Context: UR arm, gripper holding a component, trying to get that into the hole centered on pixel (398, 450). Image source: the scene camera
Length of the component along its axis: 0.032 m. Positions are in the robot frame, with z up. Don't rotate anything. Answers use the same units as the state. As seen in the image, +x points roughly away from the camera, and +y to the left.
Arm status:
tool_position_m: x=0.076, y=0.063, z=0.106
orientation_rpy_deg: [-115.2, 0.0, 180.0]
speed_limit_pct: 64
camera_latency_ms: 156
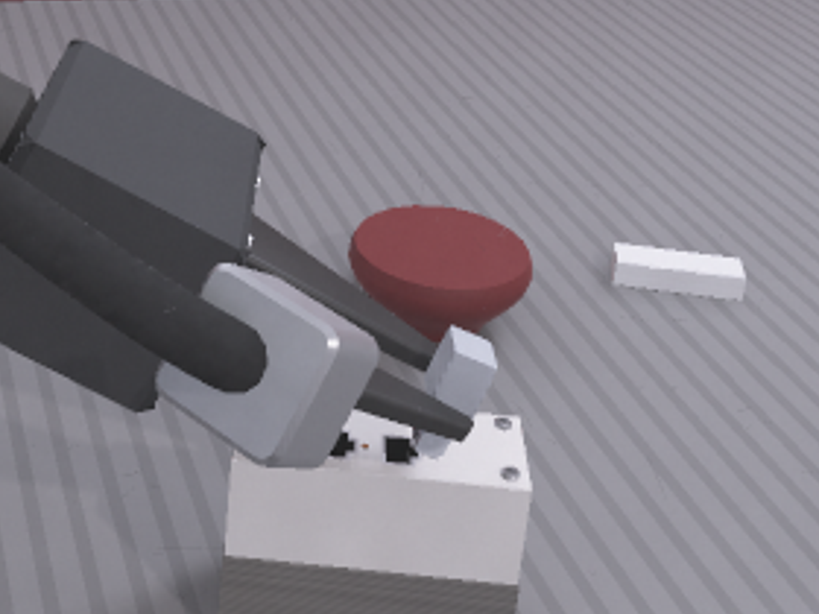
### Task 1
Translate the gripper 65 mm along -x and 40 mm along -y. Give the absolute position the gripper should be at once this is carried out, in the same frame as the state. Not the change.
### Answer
x=0.011, y=0.023, z=0.106
